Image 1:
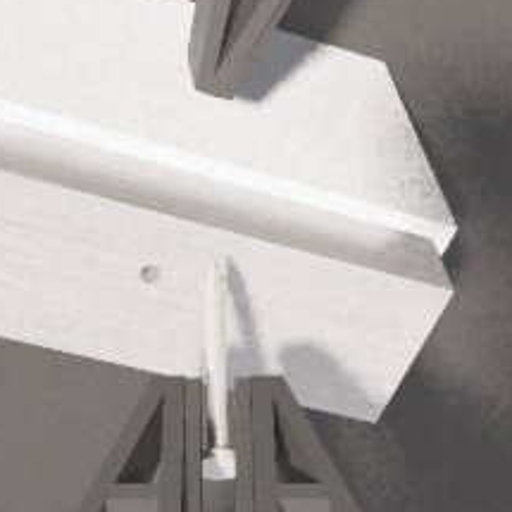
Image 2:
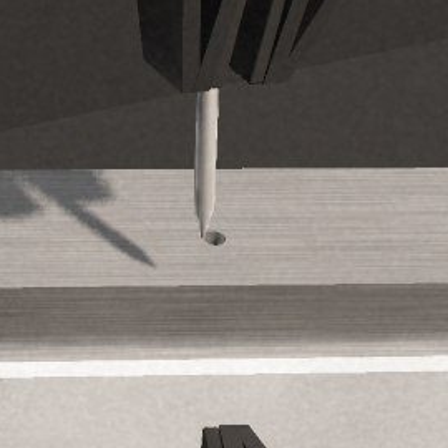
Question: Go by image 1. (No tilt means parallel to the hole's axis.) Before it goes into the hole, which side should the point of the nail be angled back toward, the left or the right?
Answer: It should be angled back toward the left.
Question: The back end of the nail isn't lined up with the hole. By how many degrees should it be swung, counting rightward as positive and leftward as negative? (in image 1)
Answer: +9°
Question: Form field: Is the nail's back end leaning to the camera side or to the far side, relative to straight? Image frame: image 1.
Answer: The back end leans 17° to the far side.
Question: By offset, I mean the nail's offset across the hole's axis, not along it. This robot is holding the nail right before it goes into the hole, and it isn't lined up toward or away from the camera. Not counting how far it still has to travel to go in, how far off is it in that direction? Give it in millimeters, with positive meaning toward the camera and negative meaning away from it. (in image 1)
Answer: +6 mm
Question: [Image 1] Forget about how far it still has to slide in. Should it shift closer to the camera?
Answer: No
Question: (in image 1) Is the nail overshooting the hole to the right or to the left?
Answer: right
